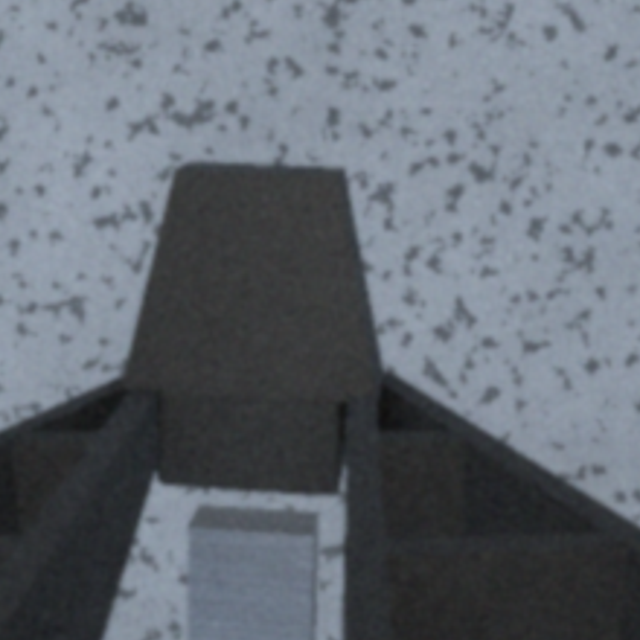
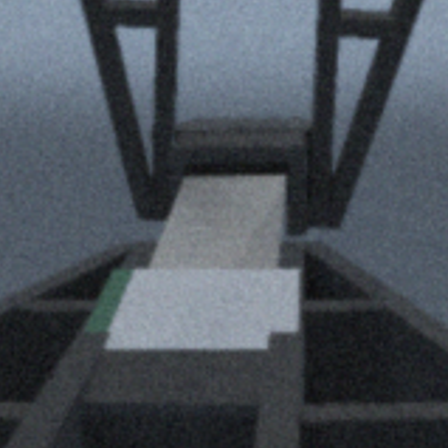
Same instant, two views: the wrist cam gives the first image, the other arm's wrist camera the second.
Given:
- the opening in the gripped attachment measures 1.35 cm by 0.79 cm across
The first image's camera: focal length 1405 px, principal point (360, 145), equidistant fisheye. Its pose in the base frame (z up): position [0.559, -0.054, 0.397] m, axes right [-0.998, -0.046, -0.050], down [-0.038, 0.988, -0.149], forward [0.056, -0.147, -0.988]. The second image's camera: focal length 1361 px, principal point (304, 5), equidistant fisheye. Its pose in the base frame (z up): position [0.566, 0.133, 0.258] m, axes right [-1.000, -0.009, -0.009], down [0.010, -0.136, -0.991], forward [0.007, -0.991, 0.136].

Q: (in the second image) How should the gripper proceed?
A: It's lined up and straight, so slide it straight on.
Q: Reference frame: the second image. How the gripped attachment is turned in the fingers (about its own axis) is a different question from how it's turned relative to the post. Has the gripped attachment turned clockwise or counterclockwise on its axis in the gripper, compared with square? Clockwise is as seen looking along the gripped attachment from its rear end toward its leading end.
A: clockwise
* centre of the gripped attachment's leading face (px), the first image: (254, 472)
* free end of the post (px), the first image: (254, 519)
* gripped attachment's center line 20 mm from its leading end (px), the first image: (258, 276)
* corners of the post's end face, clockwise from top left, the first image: (199, 504), (319, 511), (312, 536), (186, 527)
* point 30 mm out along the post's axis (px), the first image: (259, 226)
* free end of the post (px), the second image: (235, 203)
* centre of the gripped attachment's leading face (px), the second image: (238, 192)
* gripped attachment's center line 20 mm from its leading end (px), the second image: (245, 158)
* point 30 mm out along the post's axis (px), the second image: (247, 152)
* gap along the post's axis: 5.1 mm
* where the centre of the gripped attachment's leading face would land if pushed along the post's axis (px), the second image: (235, 202)
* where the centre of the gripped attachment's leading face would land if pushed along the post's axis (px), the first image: (254, 520)
